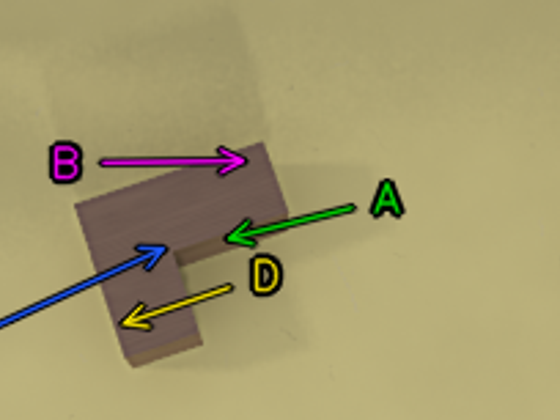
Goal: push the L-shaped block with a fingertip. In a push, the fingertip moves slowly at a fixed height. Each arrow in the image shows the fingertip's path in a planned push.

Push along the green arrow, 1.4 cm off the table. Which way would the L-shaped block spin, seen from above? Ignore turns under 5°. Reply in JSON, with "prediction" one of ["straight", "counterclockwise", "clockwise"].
{"prediction": "straight"}
